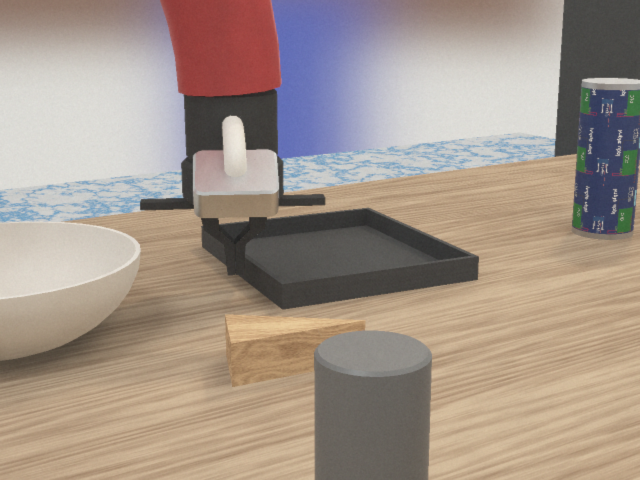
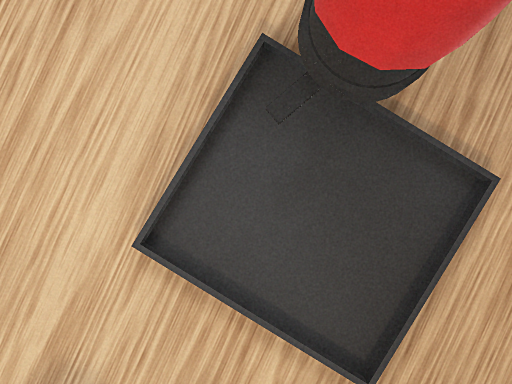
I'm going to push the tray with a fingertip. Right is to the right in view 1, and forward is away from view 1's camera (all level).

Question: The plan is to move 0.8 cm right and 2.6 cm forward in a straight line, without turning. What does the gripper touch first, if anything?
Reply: The tray
